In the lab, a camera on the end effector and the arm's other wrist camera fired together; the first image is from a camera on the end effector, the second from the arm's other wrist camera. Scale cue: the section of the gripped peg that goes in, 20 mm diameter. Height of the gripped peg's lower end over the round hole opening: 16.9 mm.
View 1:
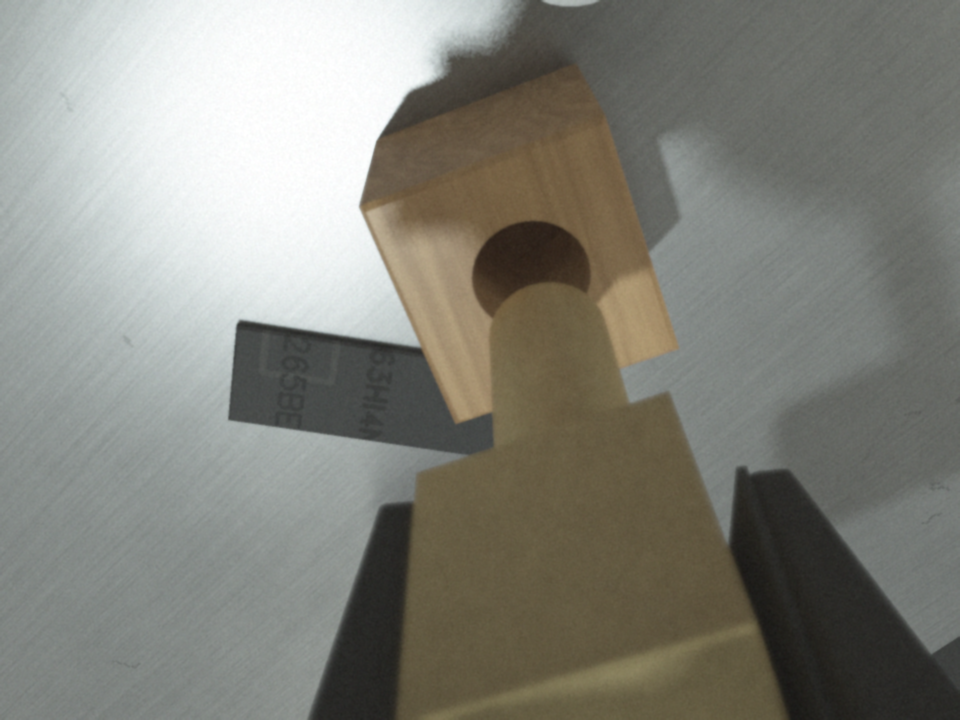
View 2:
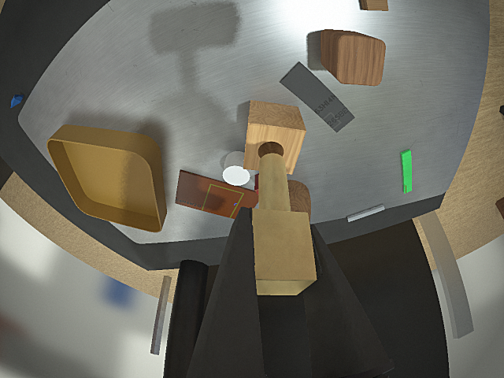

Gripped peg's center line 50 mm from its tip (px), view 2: (274, 216)
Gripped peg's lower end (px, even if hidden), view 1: (547, 332)
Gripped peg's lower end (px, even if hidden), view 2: (271, 161)
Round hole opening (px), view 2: (270, 152)

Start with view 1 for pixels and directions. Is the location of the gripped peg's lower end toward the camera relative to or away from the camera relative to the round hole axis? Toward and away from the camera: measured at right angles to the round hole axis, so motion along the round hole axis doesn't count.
Away

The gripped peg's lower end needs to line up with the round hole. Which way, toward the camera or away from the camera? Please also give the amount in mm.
Toward, 3 mm

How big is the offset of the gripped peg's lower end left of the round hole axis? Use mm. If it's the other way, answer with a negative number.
-1

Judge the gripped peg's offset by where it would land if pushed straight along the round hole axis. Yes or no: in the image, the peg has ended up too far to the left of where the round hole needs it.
No
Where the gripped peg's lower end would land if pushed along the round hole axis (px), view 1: (539, 292)
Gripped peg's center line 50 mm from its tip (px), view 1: (575, 501)
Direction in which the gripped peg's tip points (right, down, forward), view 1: [-0.01, -0.45, 0.89]
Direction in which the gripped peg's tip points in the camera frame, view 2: [0.03, -0.75, 0.66]

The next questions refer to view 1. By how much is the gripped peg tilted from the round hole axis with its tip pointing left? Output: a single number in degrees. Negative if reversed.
-1

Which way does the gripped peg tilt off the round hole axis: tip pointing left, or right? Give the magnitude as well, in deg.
Right, 1°

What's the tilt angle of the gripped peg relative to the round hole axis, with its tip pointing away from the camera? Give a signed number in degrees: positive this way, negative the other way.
1
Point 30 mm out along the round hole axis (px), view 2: (272, 177)
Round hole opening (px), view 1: (531, 277)
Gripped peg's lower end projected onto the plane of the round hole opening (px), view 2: (271, 148)
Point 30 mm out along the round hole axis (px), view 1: (544, 350)

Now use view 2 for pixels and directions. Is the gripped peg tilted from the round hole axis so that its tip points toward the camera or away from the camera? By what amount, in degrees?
Toward, 1°

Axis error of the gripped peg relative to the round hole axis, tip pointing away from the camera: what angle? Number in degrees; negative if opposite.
-1
